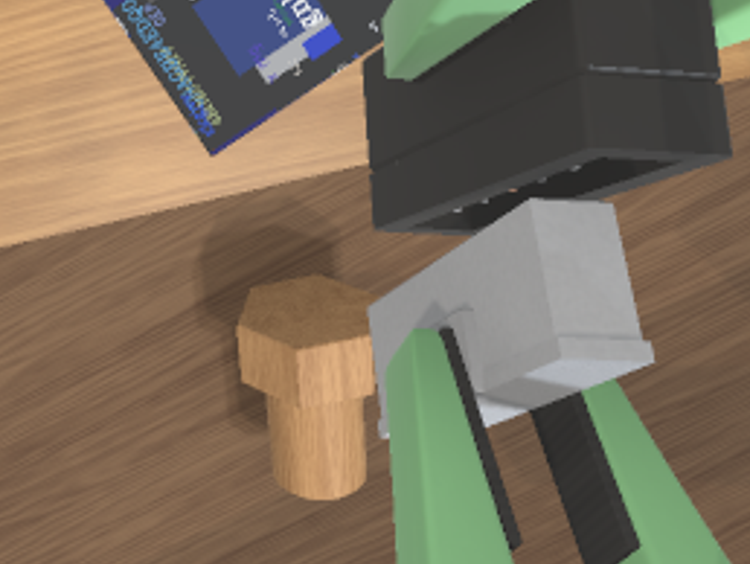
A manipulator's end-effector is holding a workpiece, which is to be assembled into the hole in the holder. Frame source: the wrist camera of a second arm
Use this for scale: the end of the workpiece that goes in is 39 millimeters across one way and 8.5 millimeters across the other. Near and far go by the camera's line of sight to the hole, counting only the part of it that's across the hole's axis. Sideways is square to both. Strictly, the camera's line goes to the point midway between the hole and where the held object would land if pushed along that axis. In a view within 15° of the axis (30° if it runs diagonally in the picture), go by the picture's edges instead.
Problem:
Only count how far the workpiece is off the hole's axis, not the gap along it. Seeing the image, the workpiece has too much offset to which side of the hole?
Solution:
The left
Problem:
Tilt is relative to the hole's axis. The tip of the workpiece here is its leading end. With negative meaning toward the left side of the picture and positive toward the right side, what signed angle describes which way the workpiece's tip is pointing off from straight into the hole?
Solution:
-4°
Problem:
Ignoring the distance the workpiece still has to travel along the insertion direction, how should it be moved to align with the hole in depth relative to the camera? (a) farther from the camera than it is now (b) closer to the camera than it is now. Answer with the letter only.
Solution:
a
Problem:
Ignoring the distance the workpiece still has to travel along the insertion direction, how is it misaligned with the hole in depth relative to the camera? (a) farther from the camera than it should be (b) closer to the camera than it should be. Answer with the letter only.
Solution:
b
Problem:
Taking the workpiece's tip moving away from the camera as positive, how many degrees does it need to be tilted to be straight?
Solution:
-8°
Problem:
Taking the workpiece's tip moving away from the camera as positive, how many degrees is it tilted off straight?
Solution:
8°
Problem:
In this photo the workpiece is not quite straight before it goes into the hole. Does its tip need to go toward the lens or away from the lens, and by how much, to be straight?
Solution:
Toward the lens, 8°
